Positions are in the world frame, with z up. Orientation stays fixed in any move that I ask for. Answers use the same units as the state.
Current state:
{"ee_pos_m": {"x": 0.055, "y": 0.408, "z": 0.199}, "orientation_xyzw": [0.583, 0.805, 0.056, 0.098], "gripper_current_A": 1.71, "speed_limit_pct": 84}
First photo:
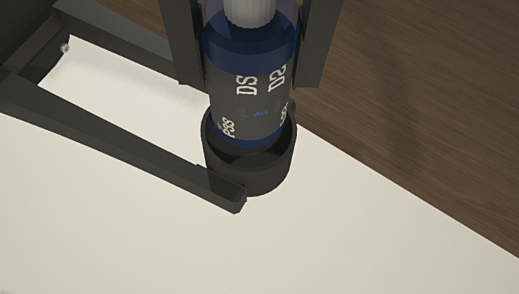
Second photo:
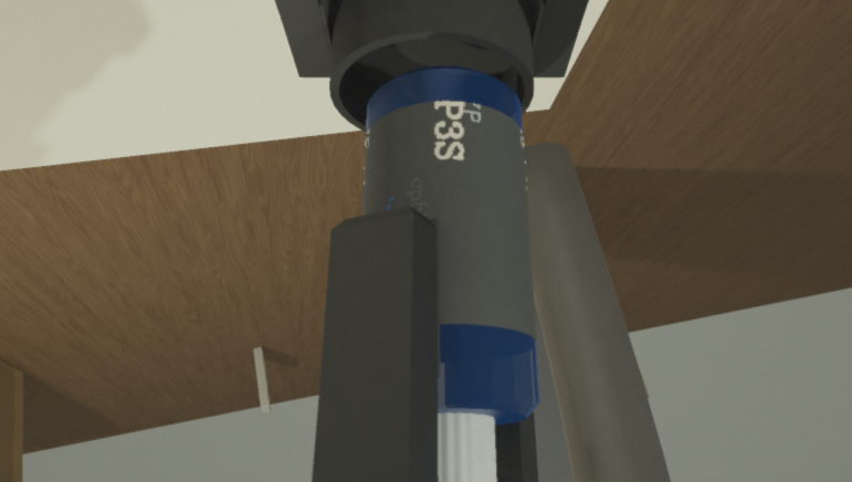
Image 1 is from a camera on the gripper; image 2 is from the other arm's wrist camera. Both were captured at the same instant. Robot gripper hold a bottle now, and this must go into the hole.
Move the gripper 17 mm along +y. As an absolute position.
{"x": 0.055, "y": 0.425, "z": 0.199}
